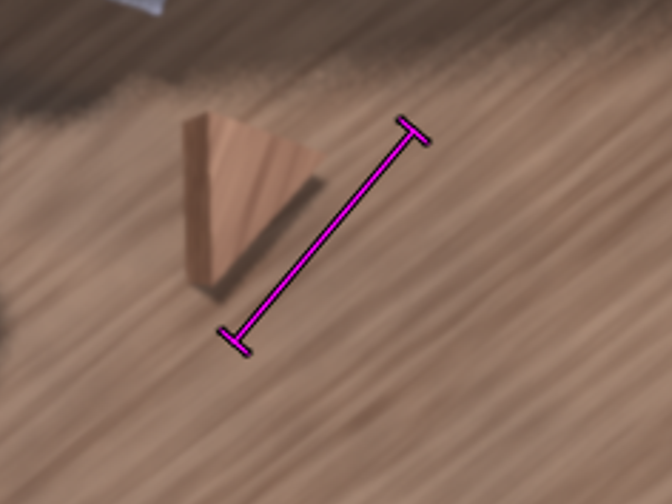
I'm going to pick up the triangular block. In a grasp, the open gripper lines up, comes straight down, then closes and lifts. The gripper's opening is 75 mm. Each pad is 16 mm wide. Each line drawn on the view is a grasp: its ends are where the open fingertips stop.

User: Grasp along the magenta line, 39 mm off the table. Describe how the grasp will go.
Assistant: The fingers miss it, and close on air.
